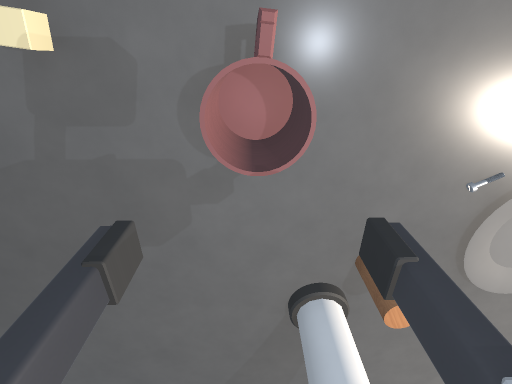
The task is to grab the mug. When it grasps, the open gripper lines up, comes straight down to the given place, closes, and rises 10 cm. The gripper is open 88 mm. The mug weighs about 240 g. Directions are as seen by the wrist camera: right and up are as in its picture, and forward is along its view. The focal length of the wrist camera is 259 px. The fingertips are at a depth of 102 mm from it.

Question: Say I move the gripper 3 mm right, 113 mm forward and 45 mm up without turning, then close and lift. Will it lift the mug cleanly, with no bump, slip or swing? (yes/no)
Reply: no

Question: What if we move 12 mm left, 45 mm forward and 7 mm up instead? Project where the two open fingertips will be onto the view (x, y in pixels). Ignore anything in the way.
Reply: [153, 212] and [308, 210]

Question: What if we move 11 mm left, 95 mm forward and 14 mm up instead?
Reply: [181, 198] and [297, 197]

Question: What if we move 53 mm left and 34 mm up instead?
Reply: [4, 153] and [228, 152]

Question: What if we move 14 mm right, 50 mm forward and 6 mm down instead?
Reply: [200, 233] and [350, 231]

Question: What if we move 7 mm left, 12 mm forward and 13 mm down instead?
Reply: [135, 264] and [334, 261]

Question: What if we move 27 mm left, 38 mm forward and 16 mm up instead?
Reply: [121, 197] and [283, 195]

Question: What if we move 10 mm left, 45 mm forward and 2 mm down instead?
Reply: [156, 229] and [311, 227]

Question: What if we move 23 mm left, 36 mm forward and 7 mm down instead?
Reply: [125, 239] and [291, 237]
